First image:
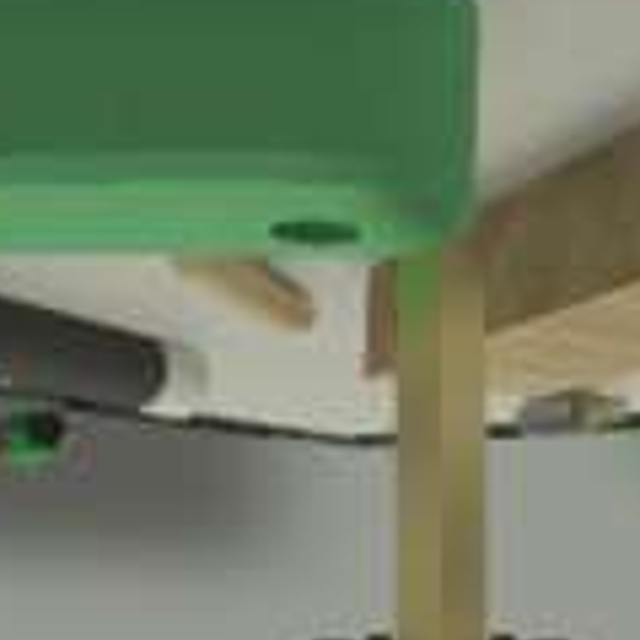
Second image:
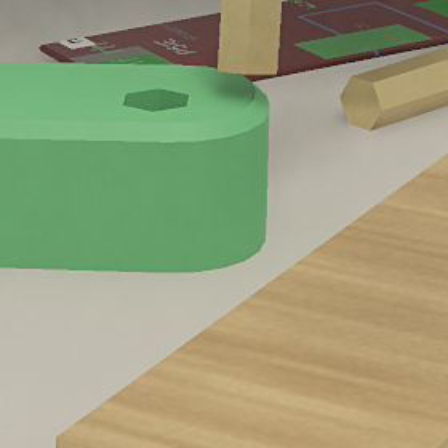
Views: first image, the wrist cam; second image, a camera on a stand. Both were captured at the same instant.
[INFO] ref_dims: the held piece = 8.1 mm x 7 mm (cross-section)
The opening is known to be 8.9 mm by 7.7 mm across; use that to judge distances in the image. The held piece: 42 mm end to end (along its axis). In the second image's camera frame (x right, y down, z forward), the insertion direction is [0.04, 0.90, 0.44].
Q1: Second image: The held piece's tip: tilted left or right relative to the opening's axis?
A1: left
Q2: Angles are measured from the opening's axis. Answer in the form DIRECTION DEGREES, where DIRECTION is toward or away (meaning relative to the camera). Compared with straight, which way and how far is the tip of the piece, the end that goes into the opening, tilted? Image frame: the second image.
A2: toward 11
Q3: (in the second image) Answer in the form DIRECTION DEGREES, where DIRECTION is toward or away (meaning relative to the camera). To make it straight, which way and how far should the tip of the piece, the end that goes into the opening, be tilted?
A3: away 11
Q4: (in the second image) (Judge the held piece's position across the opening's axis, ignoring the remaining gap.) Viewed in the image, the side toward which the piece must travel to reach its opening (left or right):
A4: Left
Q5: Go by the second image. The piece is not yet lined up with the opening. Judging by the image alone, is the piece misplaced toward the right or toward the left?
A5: Toward the right
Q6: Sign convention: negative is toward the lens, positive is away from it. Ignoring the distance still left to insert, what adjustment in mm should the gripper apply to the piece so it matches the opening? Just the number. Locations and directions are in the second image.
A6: -2
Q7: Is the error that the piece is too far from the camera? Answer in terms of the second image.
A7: Yes
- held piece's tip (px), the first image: (441, 265)
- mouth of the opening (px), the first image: (315, 232)
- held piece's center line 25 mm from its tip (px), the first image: (441, 564)
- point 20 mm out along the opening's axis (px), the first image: (303, 468)
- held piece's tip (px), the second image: (247, 70)
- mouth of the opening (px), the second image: (156, 100)
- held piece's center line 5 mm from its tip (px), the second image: (250, 29)
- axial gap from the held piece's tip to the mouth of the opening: 0.3 cm
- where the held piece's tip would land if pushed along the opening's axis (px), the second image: (246, 95)
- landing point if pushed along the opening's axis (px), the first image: (442, 228)
